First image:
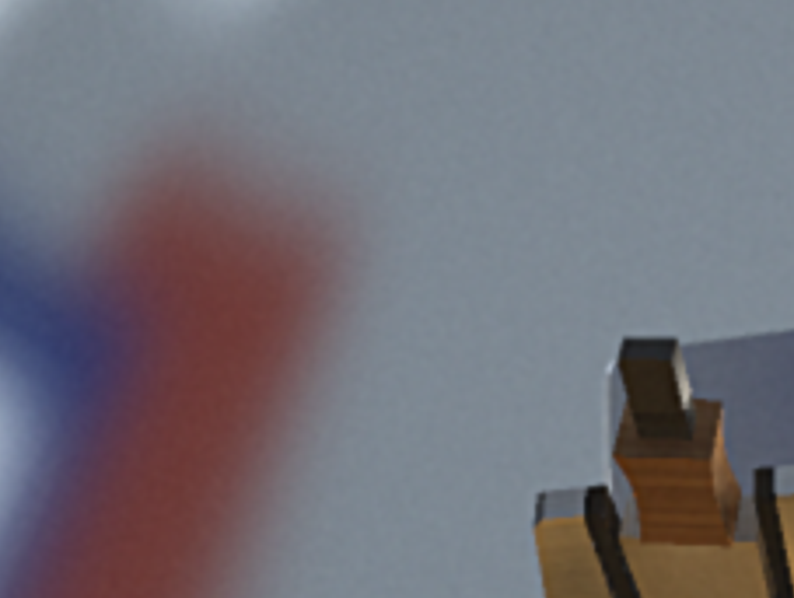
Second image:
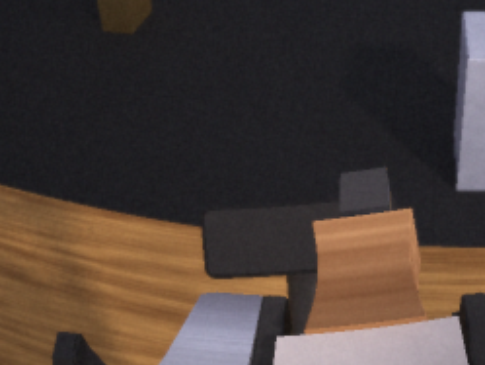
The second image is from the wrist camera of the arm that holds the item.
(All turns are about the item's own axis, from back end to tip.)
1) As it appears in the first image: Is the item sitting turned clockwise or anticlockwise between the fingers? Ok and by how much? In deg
Clockwise, 8°

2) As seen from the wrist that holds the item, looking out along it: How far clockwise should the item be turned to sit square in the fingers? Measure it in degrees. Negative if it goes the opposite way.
8

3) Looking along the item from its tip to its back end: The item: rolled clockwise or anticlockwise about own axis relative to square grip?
Clockwise

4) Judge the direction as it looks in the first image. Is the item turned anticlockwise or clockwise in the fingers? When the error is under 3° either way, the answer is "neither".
Clockwise
